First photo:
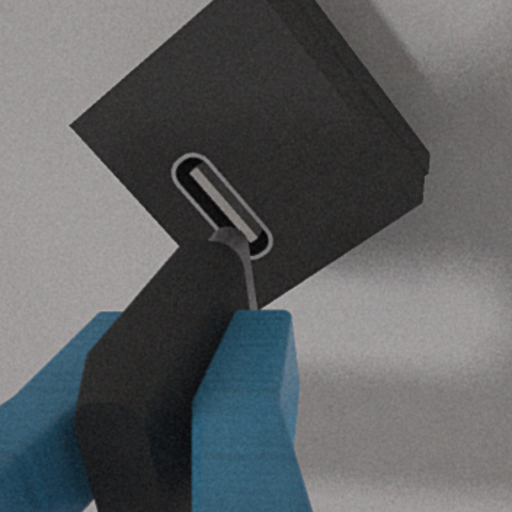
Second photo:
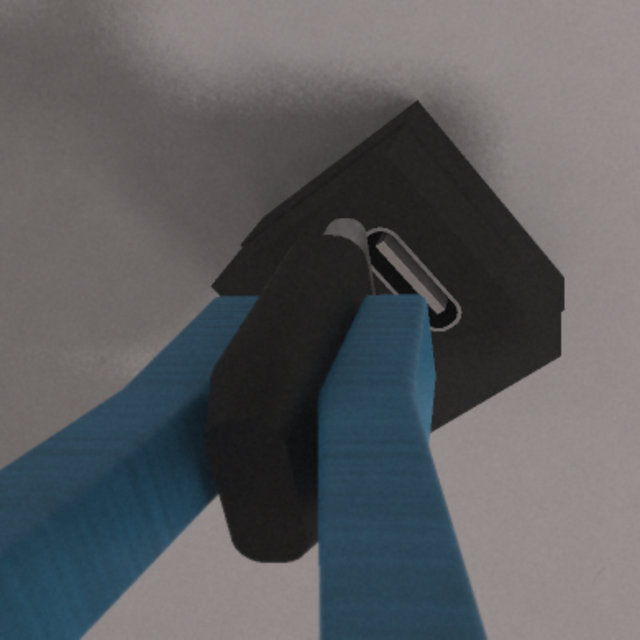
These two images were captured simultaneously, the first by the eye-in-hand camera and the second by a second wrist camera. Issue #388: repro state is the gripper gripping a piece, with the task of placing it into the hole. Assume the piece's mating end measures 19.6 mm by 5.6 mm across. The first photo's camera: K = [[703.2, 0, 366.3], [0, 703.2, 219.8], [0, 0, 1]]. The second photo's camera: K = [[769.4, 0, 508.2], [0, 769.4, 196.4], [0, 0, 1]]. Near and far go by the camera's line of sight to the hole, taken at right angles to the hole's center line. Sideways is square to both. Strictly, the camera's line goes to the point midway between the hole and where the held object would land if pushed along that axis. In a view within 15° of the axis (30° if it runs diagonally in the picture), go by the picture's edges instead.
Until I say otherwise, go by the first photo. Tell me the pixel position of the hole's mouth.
(222, 207)
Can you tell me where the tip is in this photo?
(237, 284)
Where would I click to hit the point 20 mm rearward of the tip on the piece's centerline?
(192, 357)
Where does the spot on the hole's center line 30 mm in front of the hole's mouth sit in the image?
(156, 295)
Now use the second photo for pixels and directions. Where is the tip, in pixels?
(354, 279)
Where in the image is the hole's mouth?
(410, 280)
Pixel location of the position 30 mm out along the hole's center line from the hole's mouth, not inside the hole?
(367, 399)
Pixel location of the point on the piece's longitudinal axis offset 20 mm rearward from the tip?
(317, 362)
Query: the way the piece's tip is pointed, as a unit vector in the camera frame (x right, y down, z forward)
[0.04, -0.41, 0.91]
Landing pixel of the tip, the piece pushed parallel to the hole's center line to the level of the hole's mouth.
(374, 239)
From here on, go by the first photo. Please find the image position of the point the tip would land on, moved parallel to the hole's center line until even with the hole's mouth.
(256, 248)
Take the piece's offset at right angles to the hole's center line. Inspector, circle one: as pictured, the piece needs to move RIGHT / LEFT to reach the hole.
Left
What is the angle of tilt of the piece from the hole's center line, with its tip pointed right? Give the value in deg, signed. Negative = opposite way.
1.3
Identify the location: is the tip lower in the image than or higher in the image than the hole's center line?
Lower
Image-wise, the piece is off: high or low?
Low
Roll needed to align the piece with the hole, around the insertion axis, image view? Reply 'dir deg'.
ccw 34.1
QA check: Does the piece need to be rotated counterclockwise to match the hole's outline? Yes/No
Yes
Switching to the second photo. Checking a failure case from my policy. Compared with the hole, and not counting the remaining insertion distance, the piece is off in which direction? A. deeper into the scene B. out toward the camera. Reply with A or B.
B
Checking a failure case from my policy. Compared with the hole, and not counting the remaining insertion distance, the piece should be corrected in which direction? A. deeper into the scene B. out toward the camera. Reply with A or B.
A
